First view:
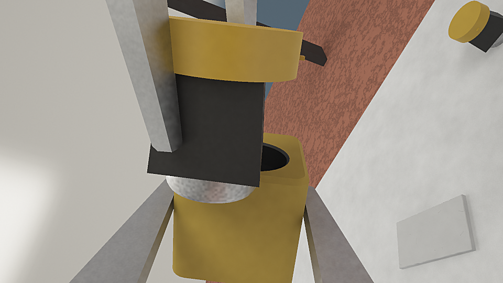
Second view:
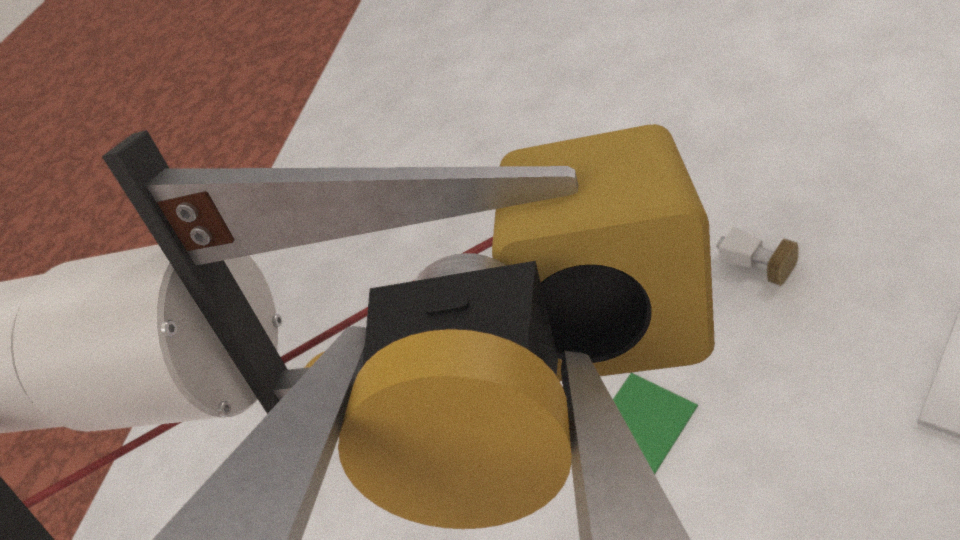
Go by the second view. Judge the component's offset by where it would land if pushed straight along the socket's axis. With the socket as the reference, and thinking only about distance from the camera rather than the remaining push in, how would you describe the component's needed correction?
Further from the camera
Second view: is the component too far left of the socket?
yes
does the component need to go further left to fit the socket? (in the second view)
no
